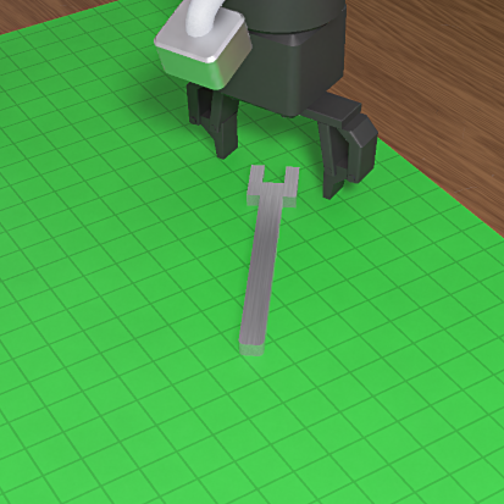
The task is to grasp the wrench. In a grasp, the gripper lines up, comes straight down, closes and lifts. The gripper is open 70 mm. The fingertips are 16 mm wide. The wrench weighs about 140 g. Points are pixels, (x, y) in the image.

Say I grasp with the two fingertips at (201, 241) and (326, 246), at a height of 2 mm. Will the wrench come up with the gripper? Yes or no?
Yes
